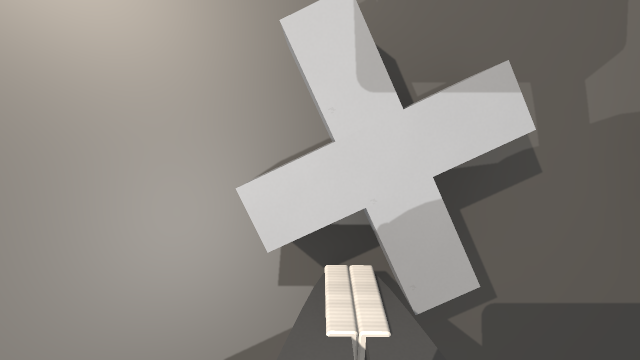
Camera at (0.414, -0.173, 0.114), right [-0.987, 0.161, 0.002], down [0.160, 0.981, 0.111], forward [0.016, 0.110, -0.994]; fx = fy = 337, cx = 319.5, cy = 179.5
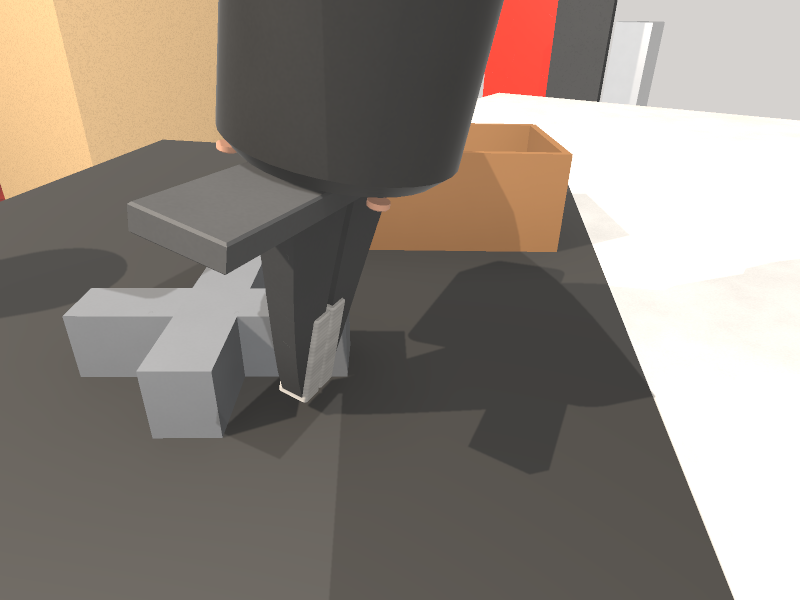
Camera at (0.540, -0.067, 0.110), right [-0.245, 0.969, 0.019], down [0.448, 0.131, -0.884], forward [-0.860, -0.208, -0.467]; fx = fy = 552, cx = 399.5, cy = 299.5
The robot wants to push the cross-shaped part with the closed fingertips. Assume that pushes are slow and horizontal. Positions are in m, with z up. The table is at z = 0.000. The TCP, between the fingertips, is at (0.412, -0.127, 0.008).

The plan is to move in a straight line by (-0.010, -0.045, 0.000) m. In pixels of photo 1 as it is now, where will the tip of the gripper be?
(358, 136)

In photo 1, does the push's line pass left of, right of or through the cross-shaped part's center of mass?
Left of it

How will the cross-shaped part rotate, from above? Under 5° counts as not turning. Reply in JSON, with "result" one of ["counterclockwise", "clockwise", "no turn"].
{"result": "clockwise"}

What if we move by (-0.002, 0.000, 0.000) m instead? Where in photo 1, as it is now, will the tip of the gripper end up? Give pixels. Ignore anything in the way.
(354, 276)

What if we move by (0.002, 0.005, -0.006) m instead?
(344, 284)

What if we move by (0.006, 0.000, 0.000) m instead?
(329, 280)
